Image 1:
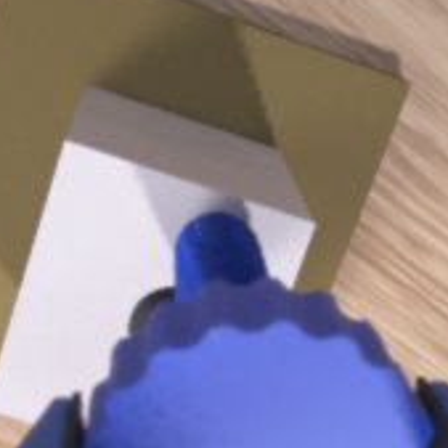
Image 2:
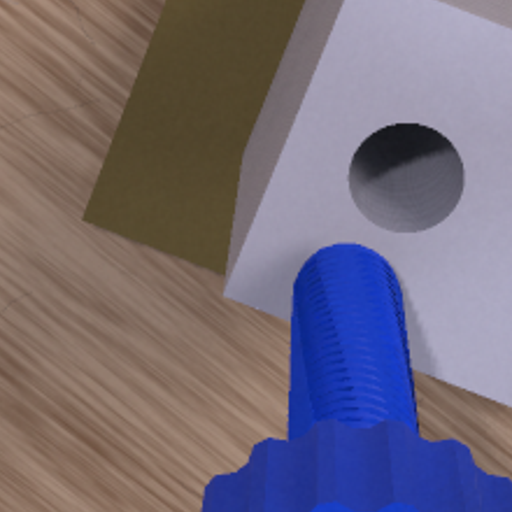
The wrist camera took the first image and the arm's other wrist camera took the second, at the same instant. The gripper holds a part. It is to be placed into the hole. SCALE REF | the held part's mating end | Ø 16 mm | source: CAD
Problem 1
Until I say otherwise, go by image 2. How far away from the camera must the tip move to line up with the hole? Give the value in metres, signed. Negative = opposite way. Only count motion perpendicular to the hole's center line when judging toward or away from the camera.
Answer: -0.0148
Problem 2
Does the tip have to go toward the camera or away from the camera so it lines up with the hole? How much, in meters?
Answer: 0.0148 m toward
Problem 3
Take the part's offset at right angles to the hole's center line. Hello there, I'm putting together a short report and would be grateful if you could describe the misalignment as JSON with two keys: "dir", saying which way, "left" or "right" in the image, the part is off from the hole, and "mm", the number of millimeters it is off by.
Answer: {"dir": "left", "mm": 10.4}
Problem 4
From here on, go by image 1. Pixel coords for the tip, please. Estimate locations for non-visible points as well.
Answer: (216, 252)
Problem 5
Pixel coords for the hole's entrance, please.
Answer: (172, 329)
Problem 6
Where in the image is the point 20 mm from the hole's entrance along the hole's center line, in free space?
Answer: (174, 367)
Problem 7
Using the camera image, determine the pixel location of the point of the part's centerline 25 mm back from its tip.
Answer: (224, 294)
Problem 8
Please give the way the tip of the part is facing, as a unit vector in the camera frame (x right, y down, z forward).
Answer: [-0.05, -0.36, 0.93]
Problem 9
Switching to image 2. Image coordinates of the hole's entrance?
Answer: (406, 178)
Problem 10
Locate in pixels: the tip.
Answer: (346, 291)
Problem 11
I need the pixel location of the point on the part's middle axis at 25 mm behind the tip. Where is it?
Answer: (350, 363)
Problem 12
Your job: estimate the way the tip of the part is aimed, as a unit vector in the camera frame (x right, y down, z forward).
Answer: [0.07, -0.22, 0.97]
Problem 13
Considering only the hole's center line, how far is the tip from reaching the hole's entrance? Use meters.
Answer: 0.0051 m
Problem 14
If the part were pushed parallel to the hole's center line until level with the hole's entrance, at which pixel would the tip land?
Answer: (346, 279)
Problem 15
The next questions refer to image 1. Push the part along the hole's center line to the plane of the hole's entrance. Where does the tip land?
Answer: (215, 245)
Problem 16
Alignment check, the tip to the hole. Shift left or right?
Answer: left
